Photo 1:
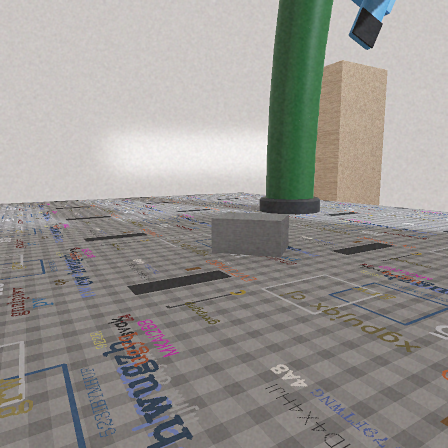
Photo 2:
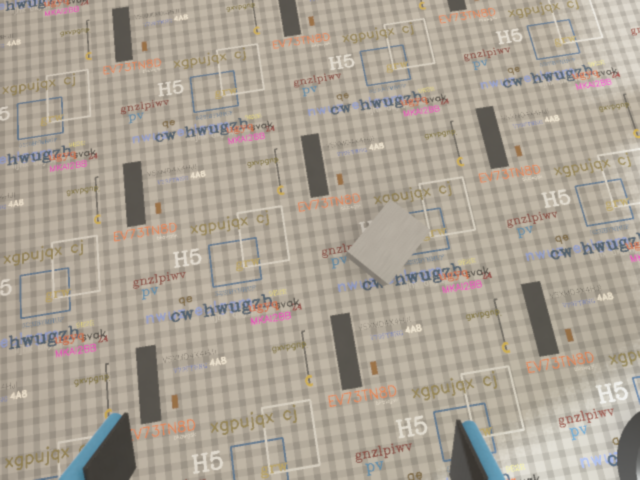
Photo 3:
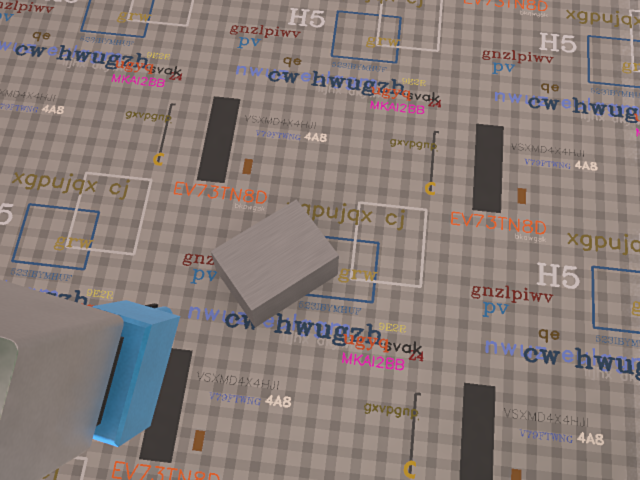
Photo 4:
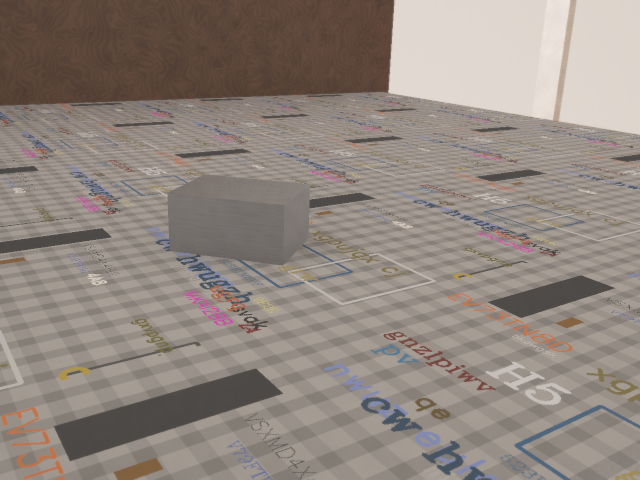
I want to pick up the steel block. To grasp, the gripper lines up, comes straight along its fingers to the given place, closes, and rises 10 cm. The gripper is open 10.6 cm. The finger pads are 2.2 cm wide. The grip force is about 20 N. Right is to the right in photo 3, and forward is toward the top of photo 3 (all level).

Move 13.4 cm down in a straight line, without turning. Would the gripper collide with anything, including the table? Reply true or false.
false
